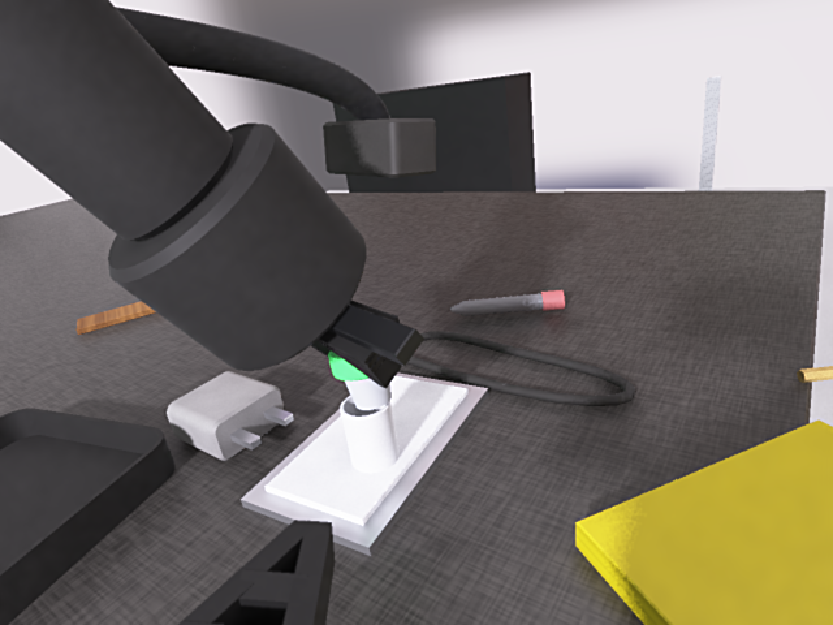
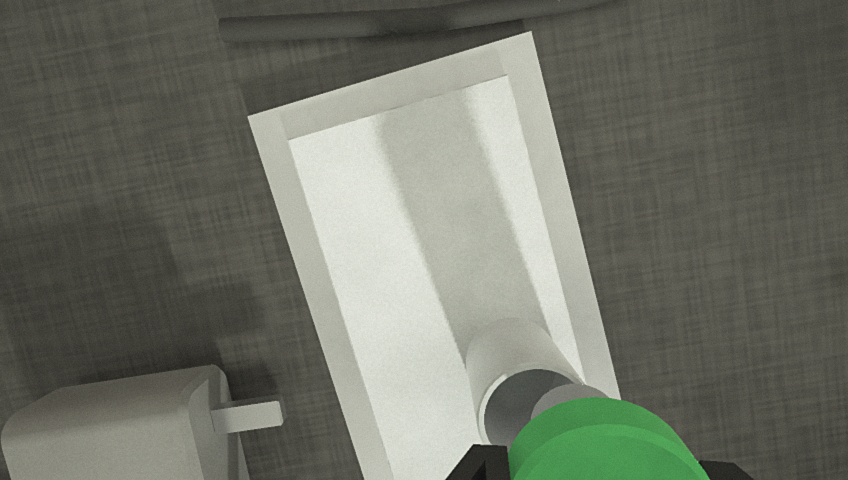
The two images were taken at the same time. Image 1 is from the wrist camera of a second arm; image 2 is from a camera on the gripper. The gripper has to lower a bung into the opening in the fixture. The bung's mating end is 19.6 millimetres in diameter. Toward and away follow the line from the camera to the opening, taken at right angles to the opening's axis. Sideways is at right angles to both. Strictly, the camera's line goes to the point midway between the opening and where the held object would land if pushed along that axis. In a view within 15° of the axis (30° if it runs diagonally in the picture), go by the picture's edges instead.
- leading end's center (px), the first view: [373, 400]
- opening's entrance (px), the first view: [365, 403]
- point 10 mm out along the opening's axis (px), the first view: [361, 384]
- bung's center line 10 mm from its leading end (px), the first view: [368, 380]
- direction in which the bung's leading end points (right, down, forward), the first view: [0.22, 0.92, 0.32]
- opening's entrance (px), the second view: [536, 419]
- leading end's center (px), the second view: [575, 426]
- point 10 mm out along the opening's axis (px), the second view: [549, 447]
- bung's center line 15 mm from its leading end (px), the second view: [593, 475]
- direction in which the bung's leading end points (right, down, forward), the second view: [0.12, -0.14, 0.98]
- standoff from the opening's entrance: 3.6 mm
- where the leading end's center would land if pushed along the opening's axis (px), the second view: [569, 416]
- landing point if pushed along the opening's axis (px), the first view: [375, 407]
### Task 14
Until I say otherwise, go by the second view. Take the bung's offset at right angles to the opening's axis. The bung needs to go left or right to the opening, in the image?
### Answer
Left
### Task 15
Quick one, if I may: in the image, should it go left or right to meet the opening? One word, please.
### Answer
left
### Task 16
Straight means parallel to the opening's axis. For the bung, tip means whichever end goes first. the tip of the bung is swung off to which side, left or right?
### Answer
right
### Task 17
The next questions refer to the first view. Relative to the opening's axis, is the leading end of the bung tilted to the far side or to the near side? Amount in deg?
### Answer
near side, 4.9 degrees
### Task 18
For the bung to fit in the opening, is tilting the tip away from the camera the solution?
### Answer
Yes
